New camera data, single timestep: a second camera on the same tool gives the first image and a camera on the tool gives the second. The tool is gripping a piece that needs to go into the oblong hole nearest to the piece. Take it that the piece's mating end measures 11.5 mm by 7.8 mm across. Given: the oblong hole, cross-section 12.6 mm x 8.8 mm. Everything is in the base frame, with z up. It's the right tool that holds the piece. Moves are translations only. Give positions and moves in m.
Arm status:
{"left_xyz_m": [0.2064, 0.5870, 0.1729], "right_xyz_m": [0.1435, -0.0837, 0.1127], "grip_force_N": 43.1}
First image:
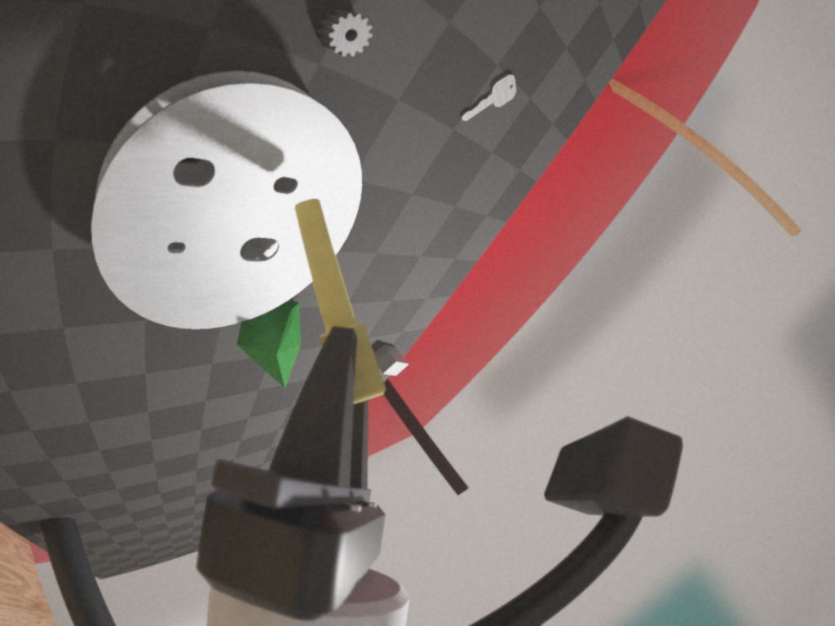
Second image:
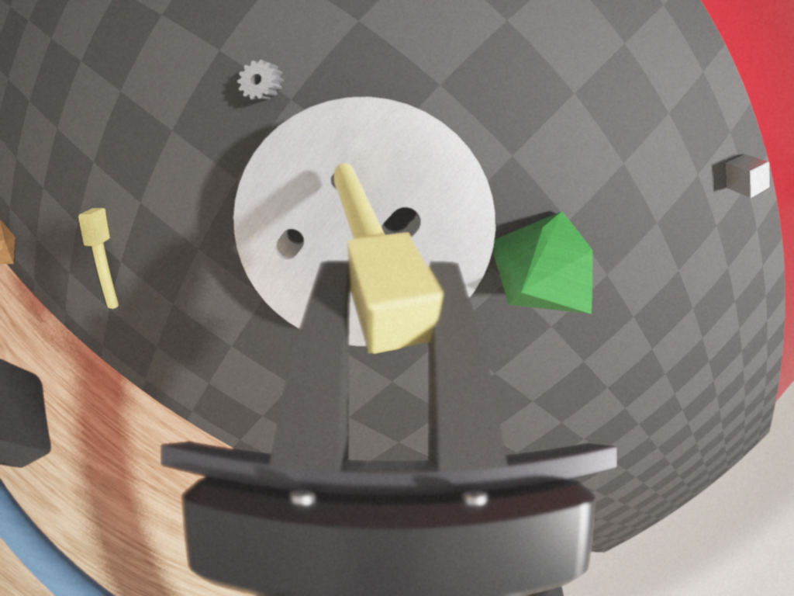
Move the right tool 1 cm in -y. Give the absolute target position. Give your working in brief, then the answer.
Now at [0.1435, -0.0837, 0.1127]
Move by [0.0000, -0.0100, 0.0000]
x: 0.1435 + 0.0000 = 0.1435
y: -0.0837 - 0.0100 = -0.0937
z: 0.1127 + 0.0000 = 0.1127
Answer: [0.1435, -0.0937, 0.1127]
